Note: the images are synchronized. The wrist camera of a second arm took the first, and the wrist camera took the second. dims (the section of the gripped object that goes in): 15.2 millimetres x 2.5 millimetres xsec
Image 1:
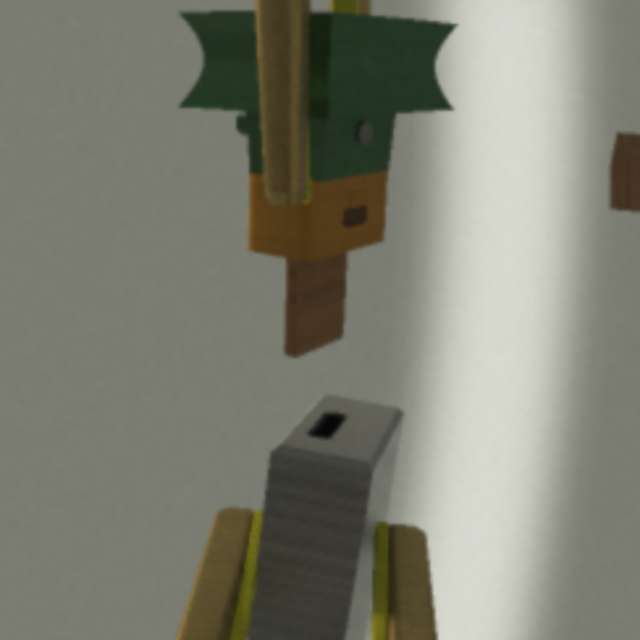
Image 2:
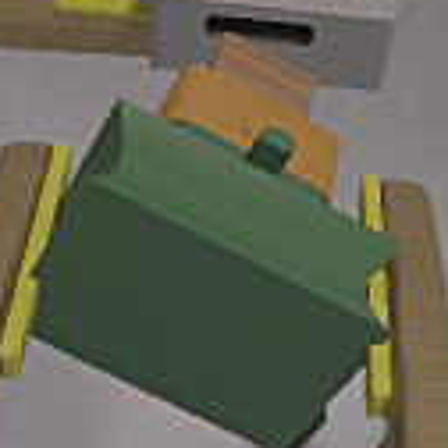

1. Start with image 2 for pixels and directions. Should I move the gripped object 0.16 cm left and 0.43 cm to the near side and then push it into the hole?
Not yet. That move goes the wrong way. Tilt the gripped object's rear end 7° right and 4° to the far side, pivoting on its tip. Turn it 21° counterclockwise, as seen from its rear end. Move the gripped object 0.16 cm left and 0.43 cm to the far side. Then guide it straight in.
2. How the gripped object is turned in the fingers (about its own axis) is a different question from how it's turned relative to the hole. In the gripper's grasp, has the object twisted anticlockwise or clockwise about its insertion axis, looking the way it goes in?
Clockwise
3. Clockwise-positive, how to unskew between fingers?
-22°
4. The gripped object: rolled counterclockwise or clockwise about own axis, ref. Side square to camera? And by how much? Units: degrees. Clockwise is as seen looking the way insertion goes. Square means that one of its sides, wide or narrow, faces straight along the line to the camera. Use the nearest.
Clockwise, 14°
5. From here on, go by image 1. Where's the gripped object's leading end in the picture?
(314, 346)
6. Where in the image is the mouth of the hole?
(328, 424)
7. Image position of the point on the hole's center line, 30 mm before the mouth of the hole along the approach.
(352, 249)
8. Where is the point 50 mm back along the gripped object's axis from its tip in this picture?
(325, 44)
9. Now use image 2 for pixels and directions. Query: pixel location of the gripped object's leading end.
(268, 60)
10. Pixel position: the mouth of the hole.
(259, 30)
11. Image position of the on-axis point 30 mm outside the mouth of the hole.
(249, 162)
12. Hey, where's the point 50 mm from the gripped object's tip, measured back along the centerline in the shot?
(198, 299)
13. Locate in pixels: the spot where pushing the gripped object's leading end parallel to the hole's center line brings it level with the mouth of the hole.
(271, 8)
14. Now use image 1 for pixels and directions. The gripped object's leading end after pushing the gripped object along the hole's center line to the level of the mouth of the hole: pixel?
(305, 417)
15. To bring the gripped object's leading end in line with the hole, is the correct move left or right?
Right
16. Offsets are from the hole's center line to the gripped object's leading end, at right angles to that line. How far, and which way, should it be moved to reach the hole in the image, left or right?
4.1 mm right
